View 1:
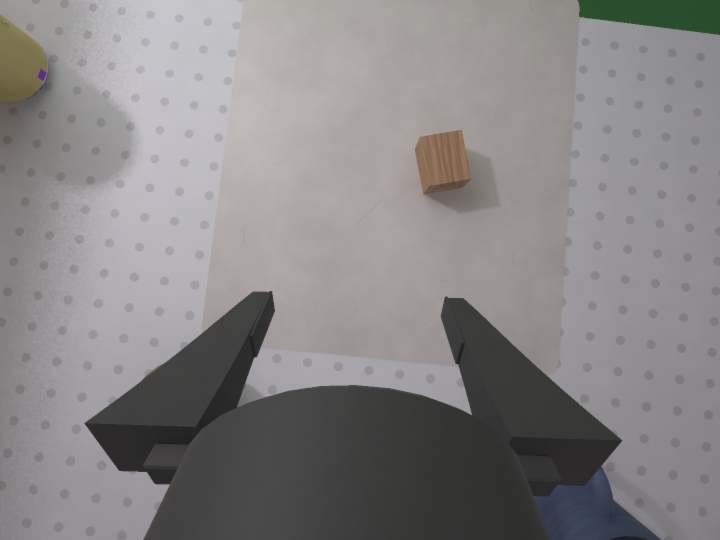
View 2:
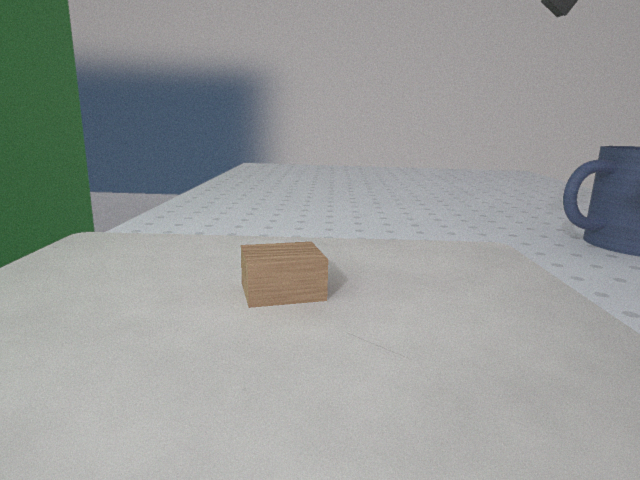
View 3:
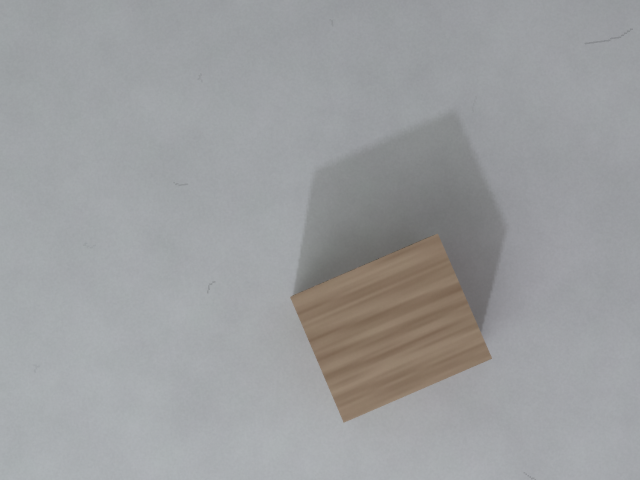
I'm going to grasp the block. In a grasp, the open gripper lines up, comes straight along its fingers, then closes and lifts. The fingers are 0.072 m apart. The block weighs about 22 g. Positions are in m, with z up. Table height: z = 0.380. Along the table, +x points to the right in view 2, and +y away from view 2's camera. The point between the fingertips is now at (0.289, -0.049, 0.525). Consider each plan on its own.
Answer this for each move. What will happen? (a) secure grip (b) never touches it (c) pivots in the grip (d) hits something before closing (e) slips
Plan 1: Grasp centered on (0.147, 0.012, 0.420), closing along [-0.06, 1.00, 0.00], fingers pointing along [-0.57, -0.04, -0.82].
b
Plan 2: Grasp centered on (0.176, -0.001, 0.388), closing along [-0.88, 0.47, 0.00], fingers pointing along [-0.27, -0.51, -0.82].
d
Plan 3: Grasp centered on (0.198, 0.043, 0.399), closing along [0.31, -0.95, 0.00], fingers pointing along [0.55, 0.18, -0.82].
b
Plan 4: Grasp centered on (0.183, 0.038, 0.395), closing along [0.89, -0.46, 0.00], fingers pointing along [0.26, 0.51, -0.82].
e
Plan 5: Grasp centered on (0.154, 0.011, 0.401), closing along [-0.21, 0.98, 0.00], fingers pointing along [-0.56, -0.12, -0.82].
a
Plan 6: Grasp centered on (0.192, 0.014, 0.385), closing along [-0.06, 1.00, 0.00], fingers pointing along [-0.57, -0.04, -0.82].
e
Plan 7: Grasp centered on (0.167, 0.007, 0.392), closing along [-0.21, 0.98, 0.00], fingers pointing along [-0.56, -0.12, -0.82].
a
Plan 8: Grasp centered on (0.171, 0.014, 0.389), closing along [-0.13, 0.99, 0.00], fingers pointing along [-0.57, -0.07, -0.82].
a
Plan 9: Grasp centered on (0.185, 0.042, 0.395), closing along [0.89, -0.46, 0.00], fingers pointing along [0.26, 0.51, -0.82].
e
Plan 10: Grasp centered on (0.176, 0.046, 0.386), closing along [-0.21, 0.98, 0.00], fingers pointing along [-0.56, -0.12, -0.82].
d
